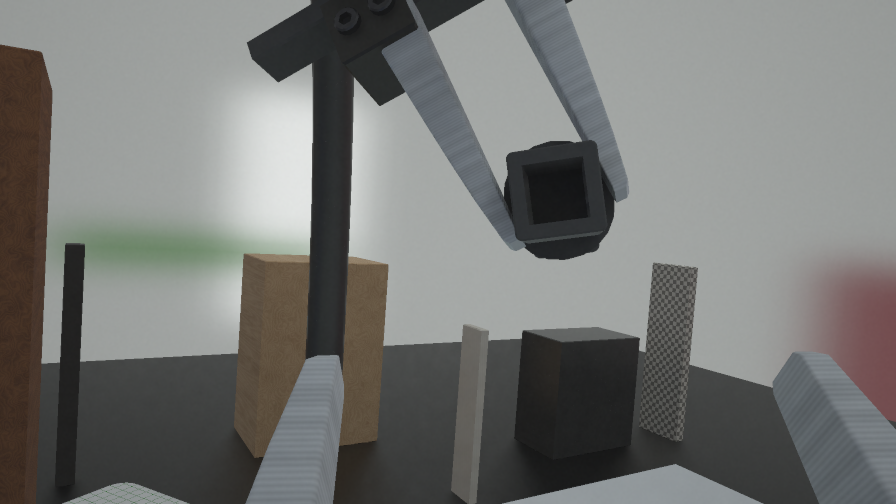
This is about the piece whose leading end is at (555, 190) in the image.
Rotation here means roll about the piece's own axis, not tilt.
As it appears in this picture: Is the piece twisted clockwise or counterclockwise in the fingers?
Clockwise
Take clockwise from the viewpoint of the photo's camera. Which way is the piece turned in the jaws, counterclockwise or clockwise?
Clockwise
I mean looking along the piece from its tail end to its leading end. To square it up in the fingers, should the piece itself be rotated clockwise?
Yes
